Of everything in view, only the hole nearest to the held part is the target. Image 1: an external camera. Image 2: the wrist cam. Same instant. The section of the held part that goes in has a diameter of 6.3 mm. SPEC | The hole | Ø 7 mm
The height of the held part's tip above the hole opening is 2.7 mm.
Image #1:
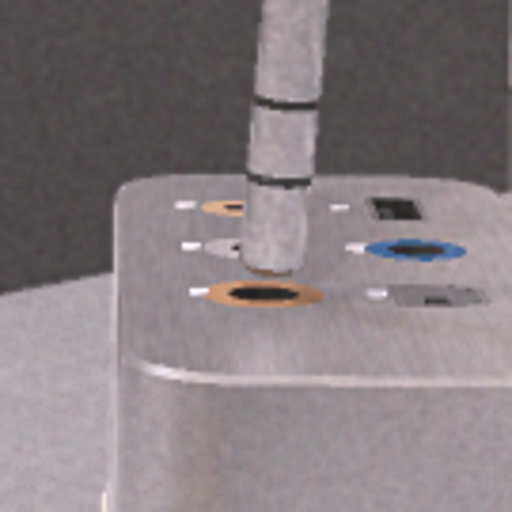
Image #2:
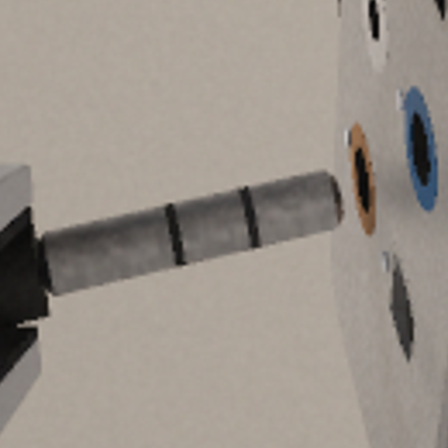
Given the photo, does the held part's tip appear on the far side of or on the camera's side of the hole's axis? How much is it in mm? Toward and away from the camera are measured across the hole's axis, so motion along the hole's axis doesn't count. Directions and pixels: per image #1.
1.7 mm to the camera's side
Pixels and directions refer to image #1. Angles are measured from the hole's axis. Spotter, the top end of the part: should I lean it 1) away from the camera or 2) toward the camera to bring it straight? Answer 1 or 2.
1
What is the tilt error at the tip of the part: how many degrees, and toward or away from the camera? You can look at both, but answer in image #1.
3° away from the camera
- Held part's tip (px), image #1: (269, 271)
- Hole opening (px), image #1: (263, 294)
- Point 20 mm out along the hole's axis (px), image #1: (269, 90)
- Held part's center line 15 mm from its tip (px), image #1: (284, 119)
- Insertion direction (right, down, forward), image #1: [-0.03, 1.00, 0.03]
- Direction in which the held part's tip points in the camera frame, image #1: [-0.10, 0.99, 0.08]
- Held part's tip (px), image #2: (338, 197)
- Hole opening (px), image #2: (362, 179)
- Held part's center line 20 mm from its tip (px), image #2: (143, 242)
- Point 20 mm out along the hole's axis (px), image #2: (167, 206)
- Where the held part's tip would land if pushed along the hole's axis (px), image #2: (363, 193)
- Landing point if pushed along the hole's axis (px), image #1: (269, 298)
